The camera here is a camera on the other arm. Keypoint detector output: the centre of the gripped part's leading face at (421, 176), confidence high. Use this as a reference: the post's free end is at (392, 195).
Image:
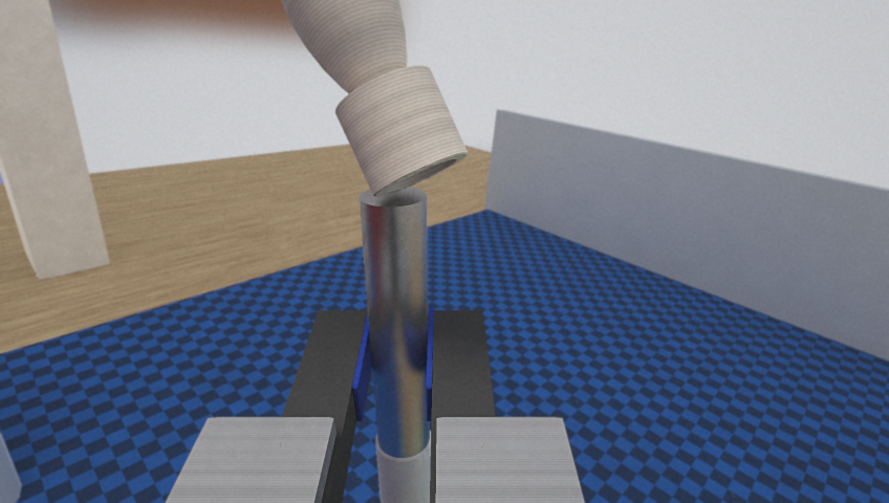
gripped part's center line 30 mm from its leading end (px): (353, 26)
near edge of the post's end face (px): (392, 206)
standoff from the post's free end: 5 mm
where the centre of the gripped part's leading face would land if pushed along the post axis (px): (421, 203)
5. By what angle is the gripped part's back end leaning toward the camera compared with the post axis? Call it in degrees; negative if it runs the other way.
-23
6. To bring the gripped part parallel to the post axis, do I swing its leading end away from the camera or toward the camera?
away
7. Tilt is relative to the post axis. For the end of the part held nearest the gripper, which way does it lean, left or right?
left
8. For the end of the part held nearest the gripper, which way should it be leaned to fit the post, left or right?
right
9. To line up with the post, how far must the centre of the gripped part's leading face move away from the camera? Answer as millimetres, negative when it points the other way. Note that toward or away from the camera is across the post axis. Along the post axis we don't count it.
5
